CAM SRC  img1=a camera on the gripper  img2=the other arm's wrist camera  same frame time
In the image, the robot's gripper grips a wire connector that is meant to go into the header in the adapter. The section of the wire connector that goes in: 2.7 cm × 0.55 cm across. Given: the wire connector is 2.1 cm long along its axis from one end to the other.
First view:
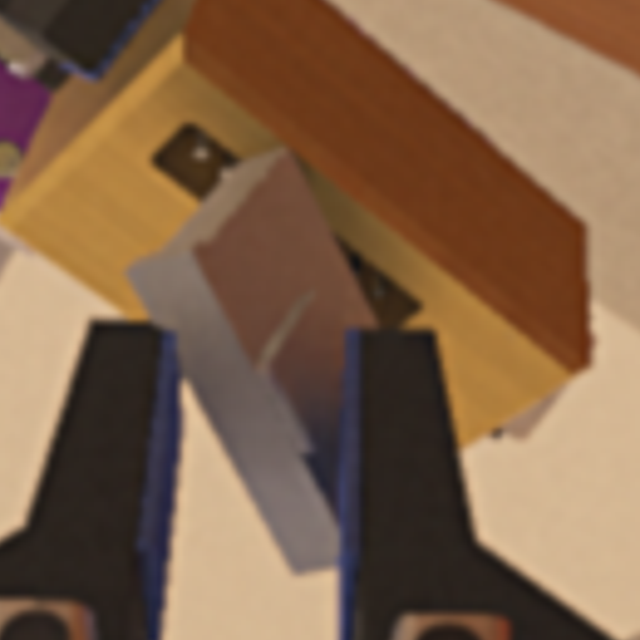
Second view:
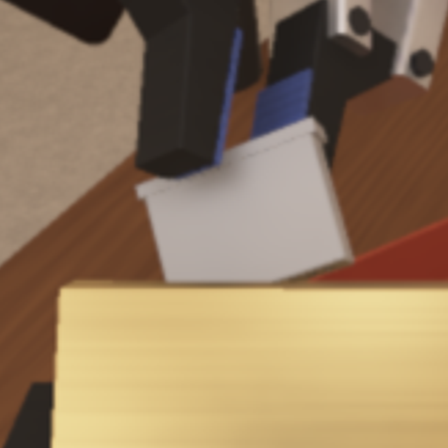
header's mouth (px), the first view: [289, 235]
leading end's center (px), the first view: [330, 290]
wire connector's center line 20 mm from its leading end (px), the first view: [247, 417]
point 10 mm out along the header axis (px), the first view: [273, 309]
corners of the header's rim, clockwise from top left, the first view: [144, 160], [189, 118], [427, 307], [380, 341]
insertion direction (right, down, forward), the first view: [0.13, -0.63, 0.77]
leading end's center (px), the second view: [263, 290]
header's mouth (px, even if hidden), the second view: [229, 313]
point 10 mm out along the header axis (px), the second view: [230, 246]
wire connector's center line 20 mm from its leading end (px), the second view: [229, 162]
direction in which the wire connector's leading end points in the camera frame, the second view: [0.25, 0.96, -0.13]
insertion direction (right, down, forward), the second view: [0.00, 0.99, -0.16]
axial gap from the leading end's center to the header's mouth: 3.5 mm
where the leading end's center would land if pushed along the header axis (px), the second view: [263, 314]
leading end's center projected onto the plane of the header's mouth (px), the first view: [335, 265]

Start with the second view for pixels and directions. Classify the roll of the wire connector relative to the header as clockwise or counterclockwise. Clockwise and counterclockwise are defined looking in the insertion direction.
clockwise

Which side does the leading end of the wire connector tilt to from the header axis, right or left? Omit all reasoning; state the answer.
right

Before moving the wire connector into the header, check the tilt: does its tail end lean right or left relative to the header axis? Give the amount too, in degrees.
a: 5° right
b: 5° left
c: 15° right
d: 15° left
d

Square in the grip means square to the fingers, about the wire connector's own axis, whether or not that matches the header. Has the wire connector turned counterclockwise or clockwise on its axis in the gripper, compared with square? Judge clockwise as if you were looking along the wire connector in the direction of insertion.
counterclockwise

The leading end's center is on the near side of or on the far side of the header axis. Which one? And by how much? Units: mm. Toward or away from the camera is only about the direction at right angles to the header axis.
far side, 0.3 mm
